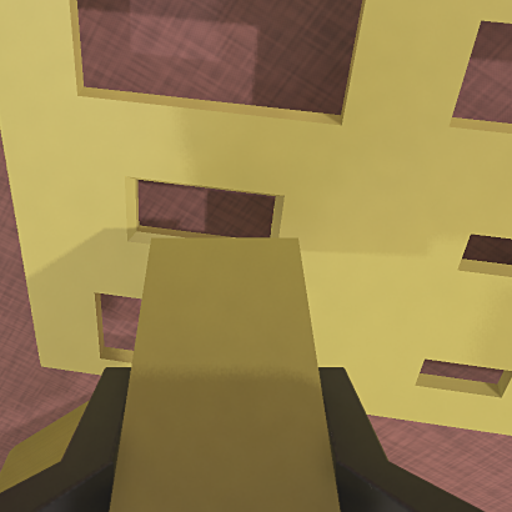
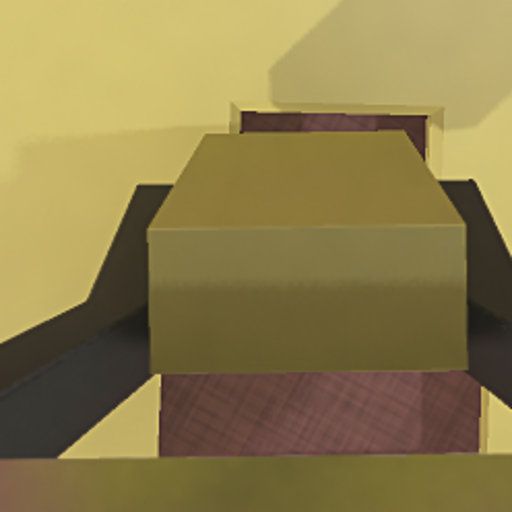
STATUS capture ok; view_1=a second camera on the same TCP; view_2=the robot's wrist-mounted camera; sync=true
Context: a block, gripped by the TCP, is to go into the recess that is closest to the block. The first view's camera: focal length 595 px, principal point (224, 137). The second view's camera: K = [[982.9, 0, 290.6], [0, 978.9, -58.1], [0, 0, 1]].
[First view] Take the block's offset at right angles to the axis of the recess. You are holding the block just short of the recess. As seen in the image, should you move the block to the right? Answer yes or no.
No
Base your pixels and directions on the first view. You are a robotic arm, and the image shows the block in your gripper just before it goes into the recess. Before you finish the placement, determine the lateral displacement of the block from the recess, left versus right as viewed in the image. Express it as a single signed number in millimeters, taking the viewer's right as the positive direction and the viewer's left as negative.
+7.2 mm
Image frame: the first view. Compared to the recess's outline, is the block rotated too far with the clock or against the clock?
against
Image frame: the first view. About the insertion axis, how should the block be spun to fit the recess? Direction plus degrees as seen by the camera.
CW 3°
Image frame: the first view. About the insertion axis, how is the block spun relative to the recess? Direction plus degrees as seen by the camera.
CCW 3°
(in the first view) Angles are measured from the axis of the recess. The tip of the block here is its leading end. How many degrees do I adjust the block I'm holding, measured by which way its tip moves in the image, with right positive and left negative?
7°
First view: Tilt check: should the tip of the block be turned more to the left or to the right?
right
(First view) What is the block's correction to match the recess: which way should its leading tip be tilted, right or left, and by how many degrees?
Right, 7 degrees
